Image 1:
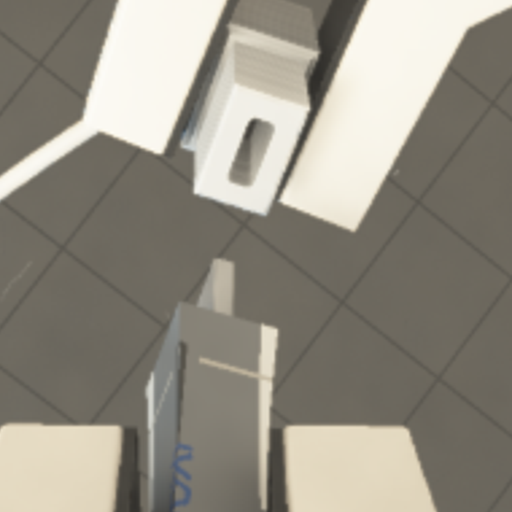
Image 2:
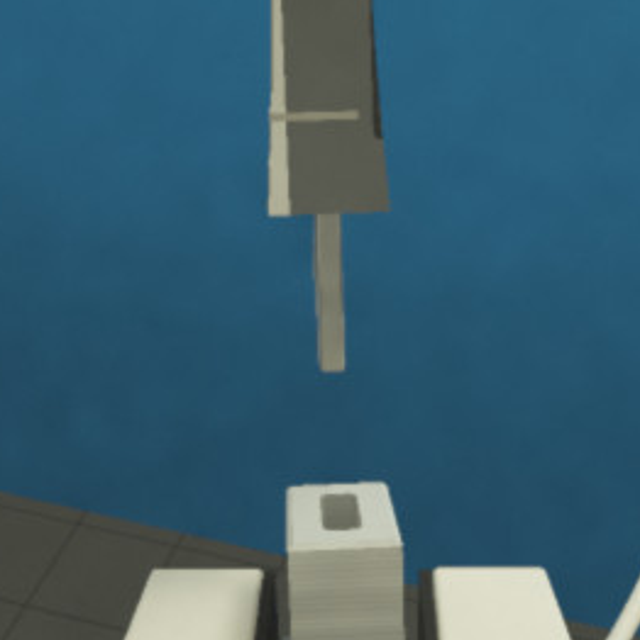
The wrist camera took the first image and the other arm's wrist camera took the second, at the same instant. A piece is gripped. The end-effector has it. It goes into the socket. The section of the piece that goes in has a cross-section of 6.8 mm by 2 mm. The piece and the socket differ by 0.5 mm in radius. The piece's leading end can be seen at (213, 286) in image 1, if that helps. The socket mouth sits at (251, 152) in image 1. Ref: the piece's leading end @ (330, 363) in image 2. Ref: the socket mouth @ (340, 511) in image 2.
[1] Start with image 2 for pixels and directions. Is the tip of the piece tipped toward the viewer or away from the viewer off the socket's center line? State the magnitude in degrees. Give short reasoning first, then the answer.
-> If it were straight, the piece would be seen about 77° from end-on
It's seen about 78° from end-on
Its back end leans 78 - 77 = 1° away from the viewer, so its tip points toward the viewer
Final answer: toward, 1 degree
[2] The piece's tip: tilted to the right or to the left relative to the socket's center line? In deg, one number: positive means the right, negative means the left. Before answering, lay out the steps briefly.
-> Tip at (330, 363)
20 mm back along its center line: (323, 116)
If it were straight, that would be at (323, 116)
The difference has a component of 0.1 px to the right
At about 12.67 px/mm, that's 0.1 / 12.67 = 0.0 mm
Its back end leans asin(0.0 / 20) = 0° that way
Final answer: 0
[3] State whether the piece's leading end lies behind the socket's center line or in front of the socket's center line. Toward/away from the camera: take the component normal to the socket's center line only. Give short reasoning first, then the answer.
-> Image 2: tip at (330, 363), socket at (340, 511)
Image 1: tip at (213, 286), socket at (251, 152)
Let g be the gap along the axis, d the offset away from image 2's camera, and s the offset to the right in image 2
s ≈ -0.4 mm
In image 2 it looks 12.3 mm out along the axis: 0.94 g + 0.35 d = 12.3
In image 1 it looks 13.2 mm out along the axis: 0.41 g + 0.83 d - 0.38 s = 13.2
Solving: g = 8.9 mm, d = 11.3 mm
Final answer: behind
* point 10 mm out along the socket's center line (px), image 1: (252, 195)
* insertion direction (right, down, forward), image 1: [0.03, -0.43, 0.90]
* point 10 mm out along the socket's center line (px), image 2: (336, 383)
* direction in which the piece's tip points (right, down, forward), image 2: [0.03, 0.97, 0.22]
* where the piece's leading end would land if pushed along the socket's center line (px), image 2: (333, 463)
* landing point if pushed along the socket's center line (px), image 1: (214, 245)
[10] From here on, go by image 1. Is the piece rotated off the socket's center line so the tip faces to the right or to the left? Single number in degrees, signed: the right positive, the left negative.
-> +1
